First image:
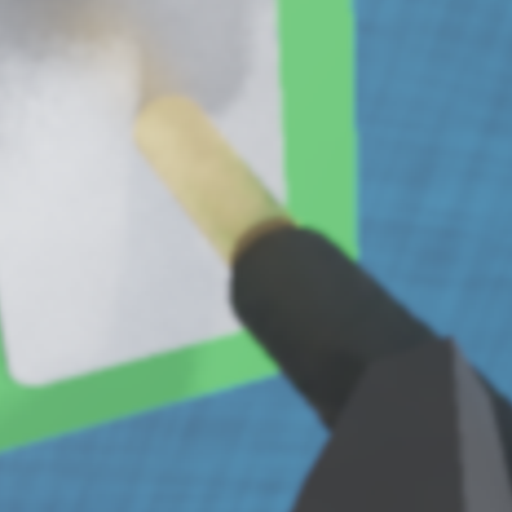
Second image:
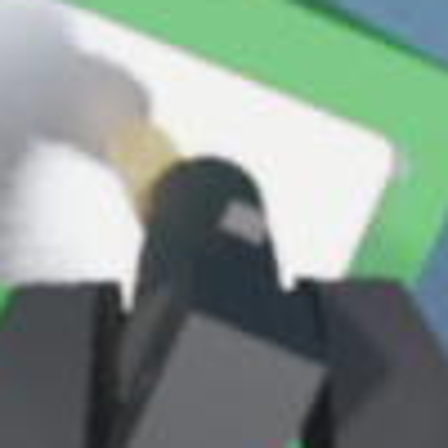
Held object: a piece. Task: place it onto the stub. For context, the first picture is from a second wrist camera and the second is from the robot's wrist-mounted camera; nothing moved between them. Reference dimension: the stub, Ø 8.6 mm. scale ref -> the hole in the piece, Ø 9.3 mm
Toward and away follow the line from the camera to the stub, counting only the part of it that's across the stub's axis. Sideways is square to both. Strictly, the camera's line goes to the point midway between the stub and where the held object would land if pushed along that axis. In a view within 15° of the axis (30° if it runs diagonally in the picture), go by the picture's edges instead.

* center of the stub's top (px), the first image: (269, 254)
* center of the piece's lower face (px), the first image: (287, 283)
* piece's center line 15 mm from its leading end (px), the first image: (344, 342)
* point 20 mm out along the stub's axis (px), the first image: (352, 358)
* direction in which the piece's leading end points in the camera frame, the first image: [-0.50, -0.42, 0.75]
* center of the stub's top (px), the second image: (172, 210)
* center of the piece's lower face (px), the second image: (207, 211)
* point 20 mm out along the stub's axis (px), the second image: (199, 259)
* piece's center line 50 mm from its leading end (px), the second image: (208, 341)
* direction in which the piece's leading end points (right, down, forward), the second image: [-0.06, -0.21, 0.98]
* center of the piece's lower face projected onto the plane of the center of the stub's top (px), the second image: (205, 209)
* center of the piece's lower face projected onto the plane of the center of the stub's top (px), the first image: (283, 277)

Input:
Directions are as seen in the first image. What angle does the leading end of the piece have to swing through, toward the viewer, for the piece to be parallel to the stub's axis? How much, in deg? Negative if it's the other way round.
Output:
8.2

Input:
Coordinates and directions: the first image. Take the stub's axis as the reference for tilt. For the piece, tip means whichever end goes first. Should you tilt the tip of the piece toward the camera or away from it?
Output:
toward

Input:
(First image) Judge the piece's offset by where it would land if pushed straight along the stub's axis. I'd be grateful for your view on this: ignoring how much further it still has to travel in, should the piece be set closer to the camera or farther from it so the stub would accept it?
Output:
closer

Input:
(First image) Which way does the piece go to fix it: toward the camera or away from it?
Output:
Toward the camera, 3.6 mm.

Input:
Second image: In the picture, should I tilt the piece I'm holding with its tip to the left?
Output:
Yes
